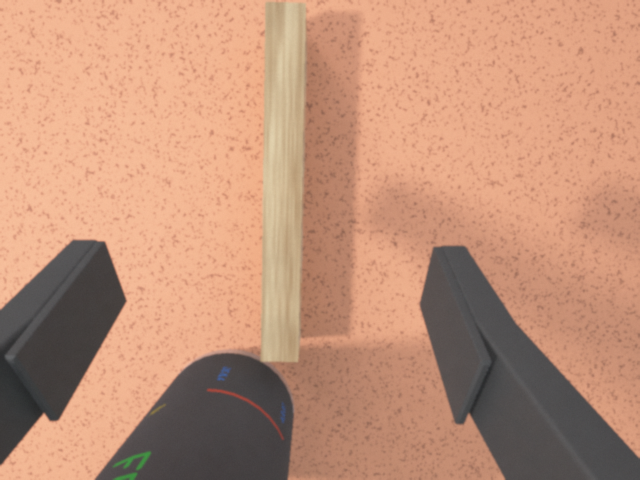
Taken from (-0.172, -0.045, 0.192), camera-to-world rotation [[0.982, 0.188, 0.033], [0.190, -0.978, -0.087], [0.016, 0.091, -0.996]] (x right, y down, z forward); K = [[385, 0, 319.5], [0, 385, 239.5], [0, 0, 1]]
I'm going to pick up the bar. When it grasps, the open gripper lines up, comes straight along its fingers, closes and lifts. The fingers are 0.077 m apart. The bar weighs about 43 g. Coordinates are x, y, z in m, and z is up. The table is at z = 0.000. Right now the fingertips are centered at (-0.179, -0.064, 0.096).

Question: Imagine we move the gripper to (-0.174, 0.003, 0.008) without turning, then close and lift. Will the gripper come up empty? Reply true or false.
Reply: false
